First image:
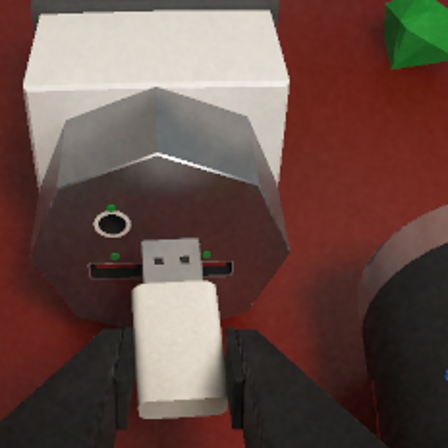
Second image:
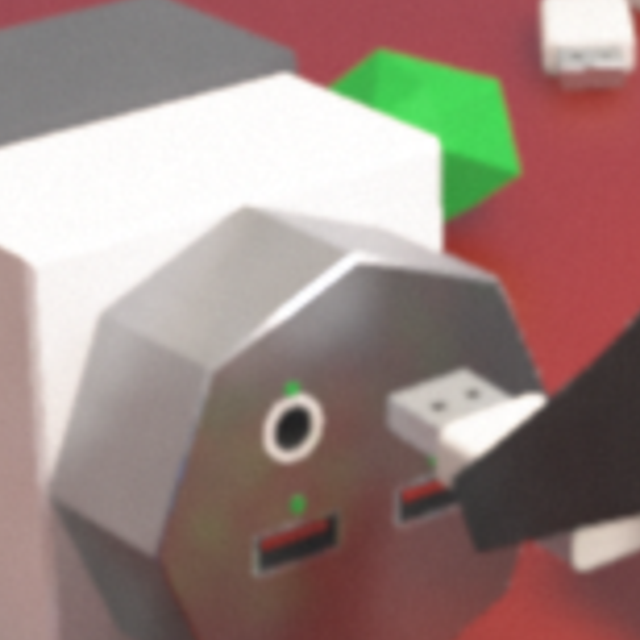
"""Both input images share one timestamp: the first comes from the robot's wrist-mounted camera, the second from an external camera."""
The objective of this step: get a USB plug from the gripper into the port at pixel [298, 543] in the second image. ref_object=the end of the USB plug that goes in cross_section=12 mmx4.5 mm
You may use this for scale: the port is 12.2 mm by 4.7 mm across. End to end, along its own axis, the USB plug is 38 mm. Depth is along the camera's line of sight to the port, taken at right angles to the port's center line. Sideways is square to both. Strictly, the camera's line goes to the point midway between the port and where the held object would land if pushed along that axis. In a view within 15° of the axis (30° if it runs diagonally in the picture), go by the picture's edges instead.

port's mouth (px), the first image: (116, 271)
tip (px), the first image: (170, 245)
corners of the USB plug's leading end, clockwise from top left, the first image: (141, 240), (198, 237), (198, 250), (141, 253)
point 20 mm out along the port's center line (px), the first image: (114, 337)
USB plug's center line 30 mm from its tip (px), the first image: (180, 371)
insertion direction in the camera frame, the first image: [-0.03, -0.68, 0.74]
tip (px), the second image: (426, 398)
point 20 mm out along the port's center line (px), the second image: (392, 596)
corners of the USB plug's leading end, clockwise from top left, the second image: (387, 395), (465, 368), (463, 400), (386, 428)
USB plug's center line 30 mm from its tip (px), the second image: (584, 497)
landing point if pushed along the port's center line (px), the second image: (376, 373)
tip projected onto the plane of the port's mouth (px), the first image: (168, 211)
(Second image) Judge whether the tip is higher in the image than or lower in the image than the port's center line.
higher
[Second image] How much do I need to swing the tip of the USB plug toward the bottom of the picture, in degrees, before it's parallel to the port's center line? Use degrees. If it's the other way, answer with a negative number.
4
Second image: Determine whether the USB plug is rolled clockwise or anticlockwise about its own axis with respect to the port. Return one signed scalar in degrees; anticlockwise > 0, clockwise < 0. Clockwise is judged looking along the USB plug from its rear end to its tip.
0
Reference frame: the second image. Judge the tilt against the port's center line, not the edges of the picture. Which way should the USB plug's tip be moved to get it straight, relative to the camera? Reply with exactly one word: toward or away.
away
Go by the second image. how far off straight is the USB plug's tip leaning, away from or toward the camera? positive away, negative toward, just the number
-6°
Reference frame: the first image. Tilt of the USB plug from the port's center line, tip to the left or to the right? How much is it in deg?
left, 2°
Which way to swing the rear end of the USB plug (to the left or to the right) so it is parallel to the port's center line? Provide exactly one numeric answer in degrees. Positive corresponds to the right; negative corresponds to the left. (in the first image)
-2
